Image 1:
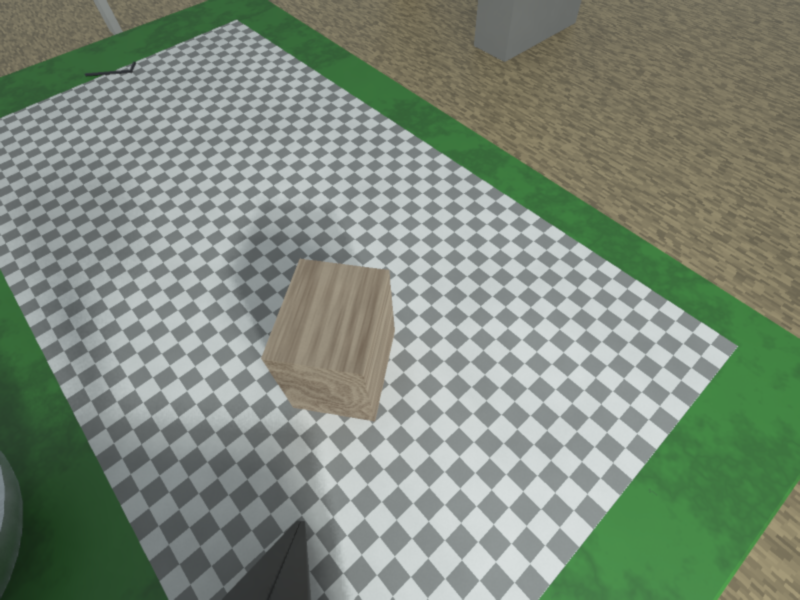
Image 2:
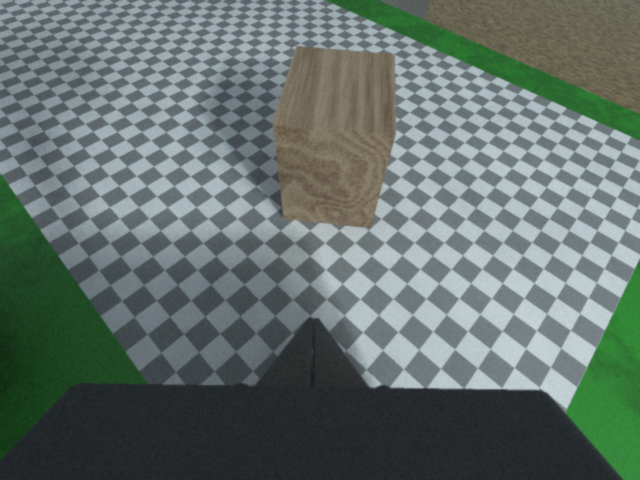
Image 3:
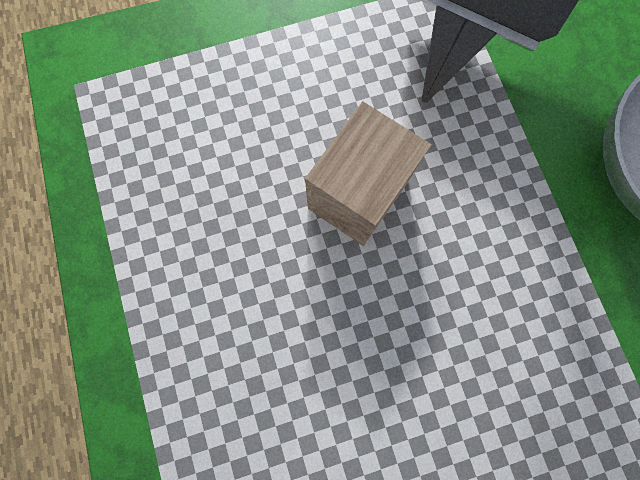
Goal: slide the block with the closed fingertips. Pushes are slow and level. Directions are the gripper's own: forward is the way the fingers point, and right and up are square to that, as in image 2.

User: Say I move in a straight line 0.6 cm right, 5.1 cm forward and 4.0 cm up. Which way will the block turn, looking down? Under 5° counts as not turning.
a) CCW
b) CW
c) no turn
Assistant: c

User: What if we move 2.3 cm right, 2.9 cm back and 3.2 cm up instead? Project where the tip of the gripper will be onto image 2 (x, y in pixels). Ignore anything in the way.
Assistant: [383, 288]
